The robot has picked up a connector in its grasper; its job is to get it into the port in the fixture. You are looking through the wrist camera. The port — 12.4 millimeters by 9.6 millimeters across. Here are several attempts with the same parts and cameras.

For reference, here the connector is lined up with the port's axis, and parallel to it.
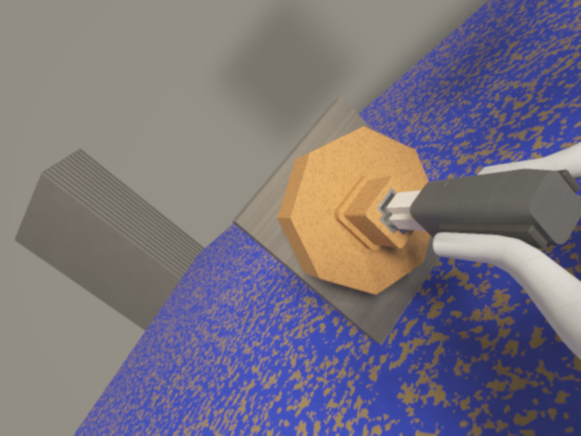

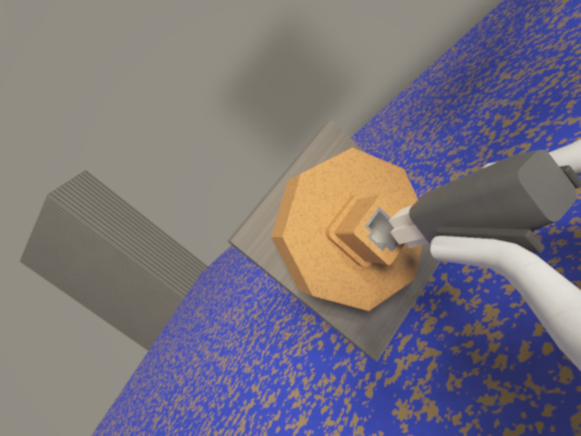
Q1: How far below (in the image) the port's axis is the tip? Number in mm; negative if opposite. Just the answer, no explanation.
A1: 0.0
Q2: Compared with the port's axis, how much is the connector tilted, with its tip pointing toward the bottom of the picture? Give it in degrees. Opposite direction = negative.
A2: 9
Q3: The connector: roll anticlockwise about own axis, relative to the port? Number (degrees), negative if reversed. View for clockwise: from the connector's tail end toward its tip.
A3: -14
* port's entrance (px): (385, 229)
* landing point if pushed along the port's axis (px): (390, 229)

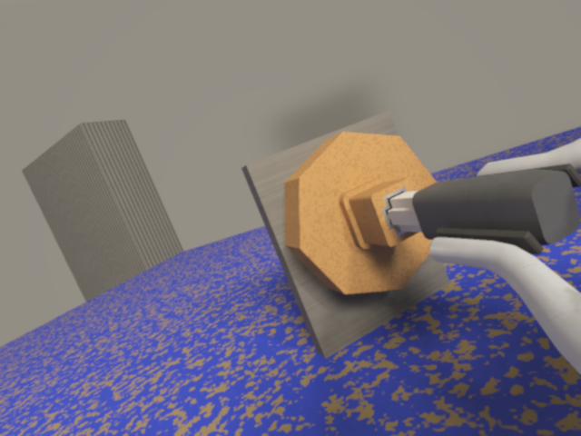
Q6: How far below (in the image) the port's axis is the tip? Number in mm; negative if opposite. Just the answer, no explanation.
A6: 0.1
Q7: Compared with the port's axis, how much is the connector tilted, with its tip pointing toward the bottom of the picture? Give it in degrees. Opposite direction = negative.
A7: 0
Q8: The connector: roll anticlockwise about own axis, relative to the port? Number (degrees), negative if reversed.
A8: 0
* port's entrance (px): (401, 211)
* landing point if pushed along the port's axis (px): (400, 211)

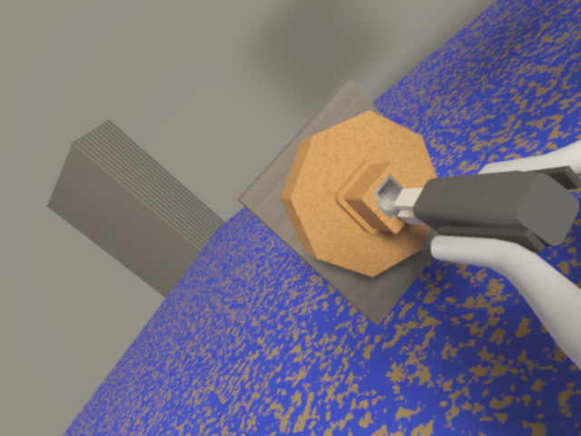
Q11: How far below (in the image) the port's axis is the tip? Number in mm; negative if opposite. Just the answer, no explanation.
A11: 2.7
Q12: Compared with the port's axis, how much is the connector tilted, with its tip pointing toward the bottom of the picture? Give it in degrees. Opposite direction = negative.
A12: 1
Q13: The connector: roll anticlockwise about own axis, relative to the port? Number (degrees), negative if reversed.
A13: 11
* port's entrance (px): (394, 197)
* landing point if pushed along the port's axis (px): (402, 205)

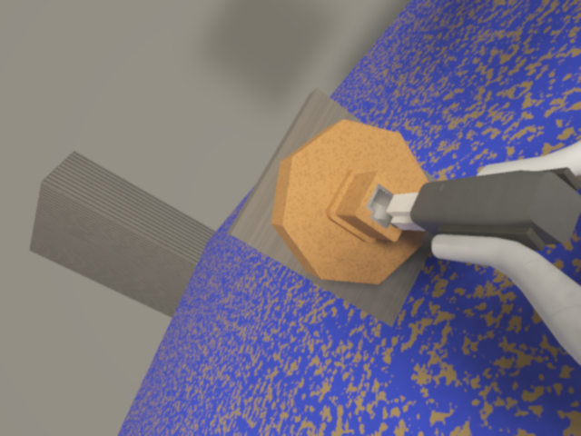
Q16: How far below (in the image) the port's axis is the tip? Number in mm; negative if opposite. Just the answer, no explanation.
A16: 1.8
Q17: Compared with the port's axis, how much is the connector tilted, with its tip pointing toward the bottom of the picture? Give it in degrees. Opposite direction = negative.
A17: 2
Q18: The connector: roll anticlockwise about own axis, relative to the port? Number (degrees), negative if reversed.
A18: 2
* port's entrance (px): (387, 206)
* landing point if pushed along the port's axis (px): (396, 211)

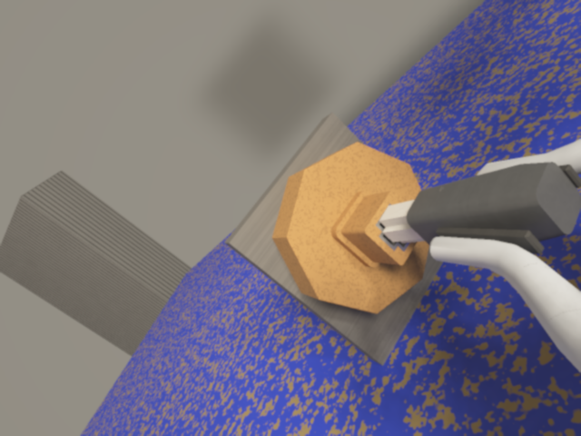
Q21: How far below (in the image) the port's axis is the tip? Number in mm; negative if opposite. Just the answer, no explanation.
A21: -1.1
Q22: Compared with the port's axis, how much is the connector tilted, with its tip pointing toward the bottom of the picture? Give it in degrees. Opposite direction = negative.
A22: 4
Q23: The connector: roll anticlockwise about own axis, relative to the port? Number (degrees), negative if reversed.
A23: -1
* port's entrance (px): (396, 227)
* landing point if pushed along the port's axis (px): (393, 224)
